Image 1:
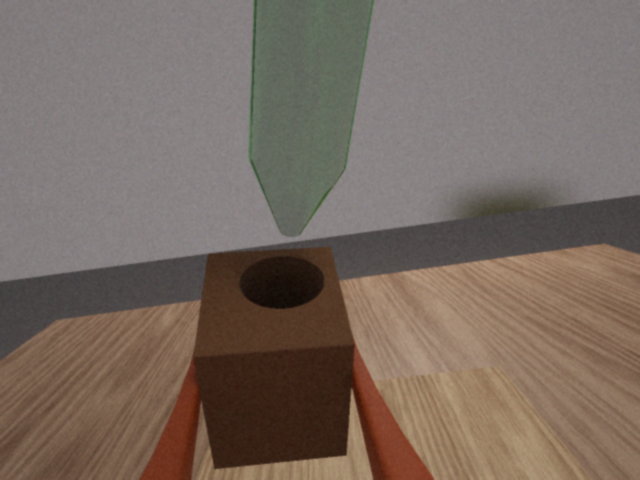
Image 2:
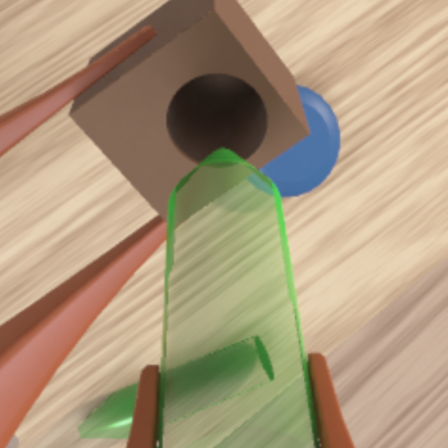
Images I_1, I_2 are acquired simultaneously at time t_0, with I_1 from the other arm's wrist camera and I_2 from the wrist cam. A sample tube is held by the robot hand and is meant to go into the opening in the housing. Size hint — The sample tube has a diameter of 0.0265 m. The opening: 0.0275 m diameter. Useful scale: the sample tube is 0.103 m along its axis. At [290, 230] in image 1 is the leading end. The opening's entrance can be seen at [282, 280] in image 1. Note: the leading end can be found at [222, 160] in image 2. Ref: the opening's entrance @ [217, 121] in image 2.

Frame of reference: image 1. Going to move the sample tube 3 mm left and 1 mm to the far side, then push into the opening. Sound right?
No. Swing the sample tube's tail end 6° left and 4° to the far side, pivoting on its leading end. Then make that move, and slide it straight in.
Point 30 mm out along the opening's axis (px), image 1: [279, 198]
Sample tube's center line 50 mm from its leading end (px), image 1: [308, 59]
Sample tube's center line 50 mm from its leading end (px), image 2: [229, 280]
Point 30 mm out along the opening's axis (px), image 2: [219, 165]
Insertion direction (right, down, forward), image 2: [-0.13, -0.43, 0.89]
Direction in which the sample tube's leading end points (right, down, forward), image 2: [-0.13, -0.53, 0.84]
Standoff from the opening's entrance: 19 mm
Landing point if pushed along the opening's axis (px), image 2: [221, 132]
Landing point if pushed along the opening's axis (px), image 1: [291, 281]

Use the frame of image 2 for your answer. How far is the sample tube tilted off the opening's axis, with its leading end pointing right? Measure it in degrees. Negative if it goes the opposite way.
0

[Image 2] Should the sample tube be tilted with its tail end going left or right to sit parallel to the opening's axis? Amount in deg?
0°
